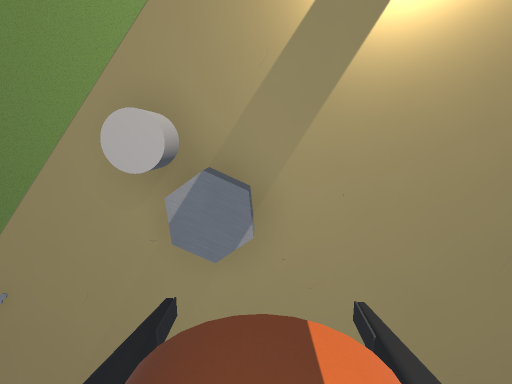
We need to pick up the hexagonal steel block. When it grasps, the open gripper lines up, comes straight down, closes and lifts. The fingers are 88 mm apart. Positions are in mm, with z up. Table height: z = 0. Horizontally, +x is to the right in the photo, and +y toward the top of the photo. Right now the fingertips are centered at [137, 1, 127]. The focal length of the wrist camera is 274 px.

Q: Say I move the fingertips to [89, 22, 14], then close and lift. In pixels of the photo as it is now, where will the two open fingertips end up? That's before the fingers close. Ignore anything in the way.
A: [163, 209] and [260, 210]

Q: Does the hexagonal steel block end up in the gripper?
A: Yes

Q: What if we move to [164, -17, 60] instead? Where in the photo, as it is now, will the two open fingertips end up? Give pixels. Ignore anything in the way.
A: [242, 275] and [360, 278]

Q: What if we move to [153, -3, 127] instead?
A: [209, 314] and [385, 318]

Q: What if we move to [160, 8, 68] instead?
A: [235, 248] and [361, 250]
